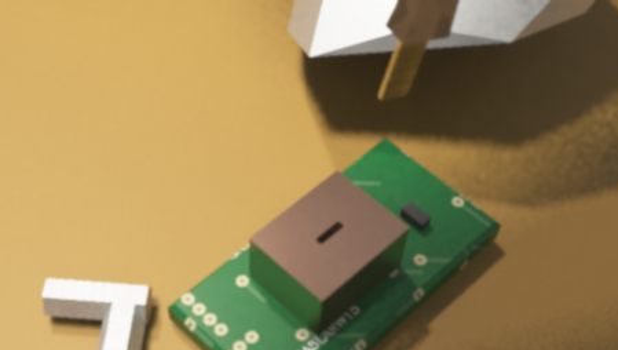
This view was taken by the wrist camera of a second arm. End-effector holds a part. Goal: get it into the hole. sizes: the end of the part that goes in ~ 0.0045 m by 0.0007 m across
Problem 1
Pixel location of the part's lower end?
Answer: (392, 96)

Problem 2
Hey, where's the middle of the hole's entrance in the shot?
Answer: (329, 232)

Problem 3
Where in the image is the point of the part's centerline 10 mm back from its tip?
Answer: (419, 25)

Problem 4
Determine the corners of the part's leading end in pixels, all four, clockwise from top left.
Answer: (378, 97), (403, 92), (406, 95), (381, 100)

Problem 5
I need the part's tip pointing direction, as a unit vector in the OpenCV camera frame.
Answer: [-0.23, 0.63, 0.74]

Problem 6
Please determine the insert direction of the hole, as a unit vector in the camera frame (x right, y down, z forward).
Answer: [-0.02, 0.50, 0.87]

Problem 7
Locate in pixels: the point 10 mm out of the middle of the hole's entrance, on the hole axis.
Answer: (334, 190)

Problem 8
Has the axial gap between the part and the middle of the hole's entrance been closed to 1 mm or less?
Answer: No

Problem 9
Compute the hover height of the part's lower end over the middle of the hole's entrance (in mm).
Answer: 27.5 mm

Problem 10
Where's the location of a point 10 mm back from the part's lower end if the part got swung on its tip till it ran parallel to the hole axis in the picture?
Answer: (403, 33)

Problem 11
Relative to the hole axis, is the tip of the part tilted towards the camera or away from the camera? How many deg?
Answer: Towards, 12 degrees

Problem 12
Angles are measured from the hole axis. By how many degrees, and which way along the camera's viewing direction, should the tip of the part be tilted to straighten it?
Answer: 12° away from the camera

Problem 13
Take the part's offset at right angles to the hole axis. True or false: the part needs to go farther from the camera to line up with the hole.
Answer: False

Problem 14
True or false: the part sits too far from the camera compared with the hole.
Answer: True

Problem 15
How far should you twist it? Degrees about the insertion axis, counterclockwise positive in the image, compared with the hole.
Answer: +14

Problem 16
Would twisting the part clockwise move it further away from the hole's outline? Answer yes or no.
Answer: Yes

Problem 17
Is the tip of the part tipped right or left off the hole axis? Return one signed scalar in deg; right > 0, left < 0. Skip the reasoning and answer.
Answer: -10
